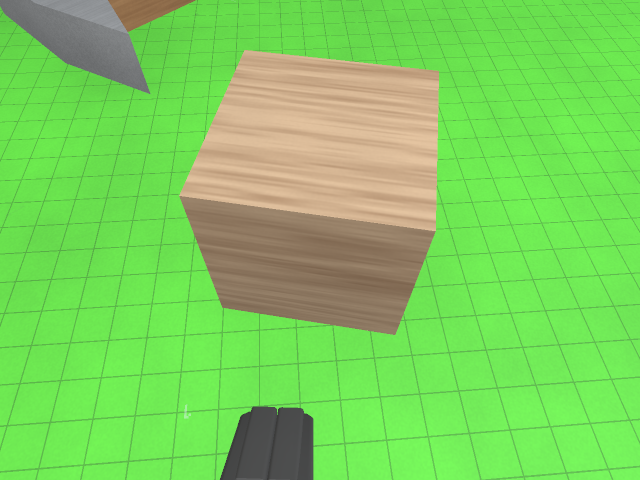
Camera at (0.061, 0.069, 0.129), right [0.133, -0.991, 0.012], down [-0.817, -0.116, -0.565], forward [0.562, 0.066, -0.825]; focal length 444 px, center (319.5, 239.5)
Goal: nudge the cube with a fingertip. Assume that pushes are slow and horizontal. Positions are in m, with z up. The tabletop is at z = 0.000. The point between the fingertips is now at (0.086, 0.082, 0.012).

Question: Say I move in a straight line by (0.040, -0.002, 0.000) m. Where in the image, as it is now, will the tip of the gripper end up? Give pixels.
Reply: (308, 280)

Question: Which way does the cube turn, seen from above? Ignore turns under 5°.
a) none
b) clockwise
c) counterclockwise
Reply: a
